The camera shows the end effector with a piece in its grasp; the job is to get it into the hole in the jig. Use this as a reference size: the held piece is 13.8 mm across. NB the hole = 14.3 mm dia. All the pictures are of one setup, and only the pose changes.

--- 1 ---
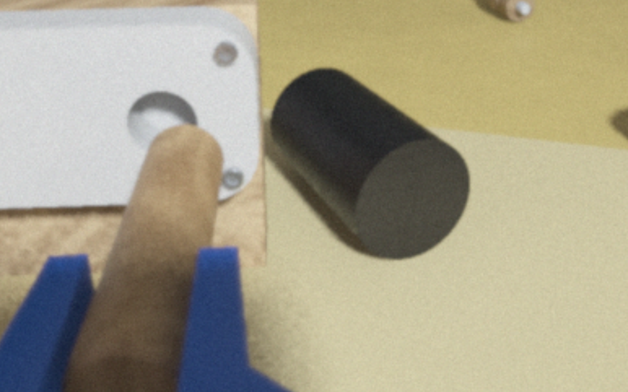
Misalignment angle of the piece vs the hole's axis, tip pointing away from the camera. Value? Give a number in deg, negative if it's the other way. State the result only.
0
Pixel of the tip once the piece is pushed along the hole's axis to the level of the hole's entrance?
(195, 119)

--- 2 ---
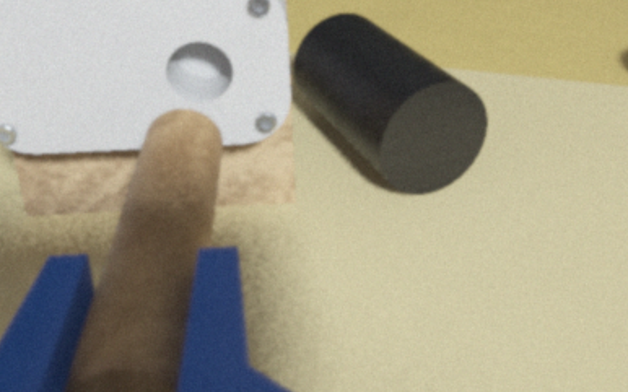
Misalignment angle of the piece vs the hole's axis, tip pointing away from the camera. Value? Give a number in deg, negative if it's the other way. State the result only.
0
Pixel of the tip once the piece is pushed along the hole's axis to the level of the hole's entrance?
(199, 72)

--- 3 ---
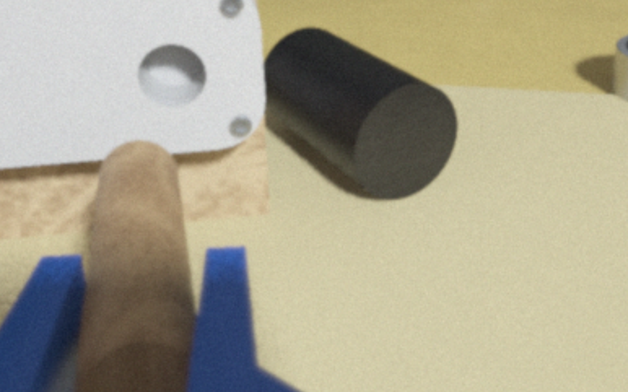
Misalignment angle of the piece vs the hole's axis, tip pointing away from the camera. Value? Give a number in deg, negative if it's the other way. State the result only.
+6
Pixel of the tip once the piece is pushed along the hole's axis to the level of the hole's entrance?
(150, 113)

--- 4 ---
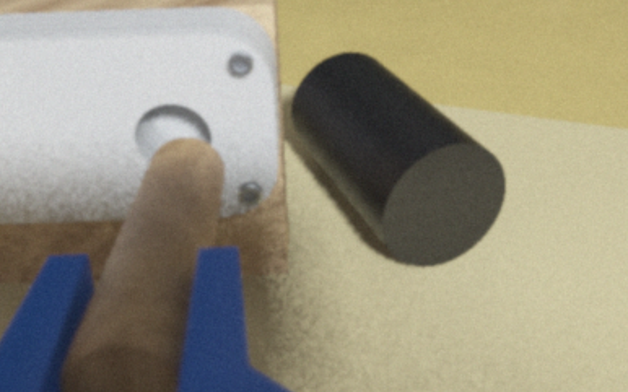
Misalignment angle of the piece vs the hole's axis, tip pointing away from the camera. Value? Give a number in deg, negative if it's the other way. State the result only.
+9
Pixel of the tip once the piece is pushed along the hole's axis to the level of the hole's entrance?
(191, 155)

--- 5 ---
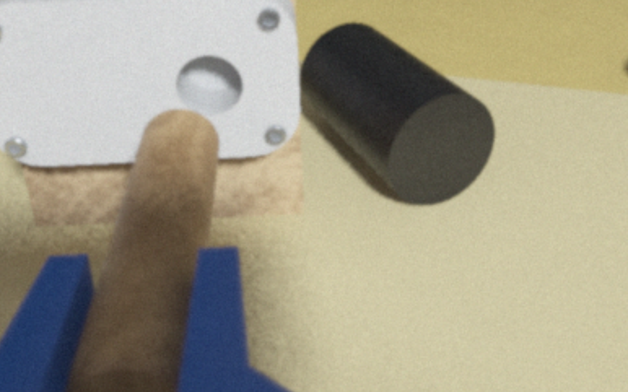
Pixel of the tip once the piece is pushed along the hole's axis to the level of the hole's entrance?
(196, 73)

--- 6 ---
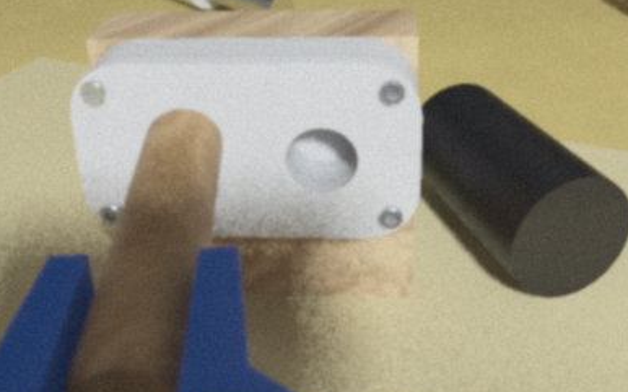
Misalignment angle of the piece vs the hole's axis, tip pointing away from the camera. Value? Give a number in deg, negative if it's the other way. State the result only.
0
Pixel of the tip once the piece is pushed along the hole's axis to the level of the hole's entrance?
(197, 112)

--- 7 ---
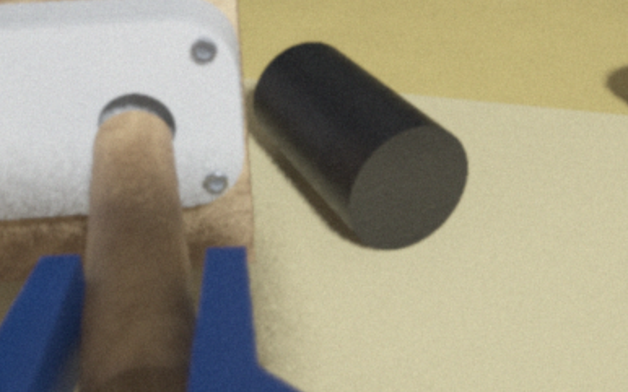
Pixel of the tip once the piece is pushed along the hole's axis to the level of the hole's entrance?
(137, 128)

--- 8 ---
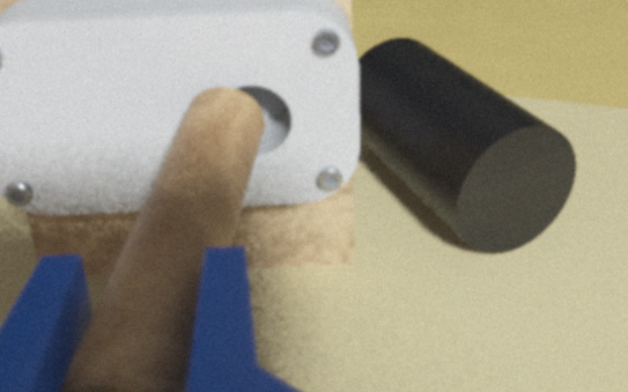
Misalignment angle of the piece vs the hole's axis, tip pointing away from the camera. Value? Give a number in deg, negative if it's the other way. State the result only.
-8
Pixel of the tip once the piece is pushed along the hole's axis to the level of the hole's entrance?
(227, 113)
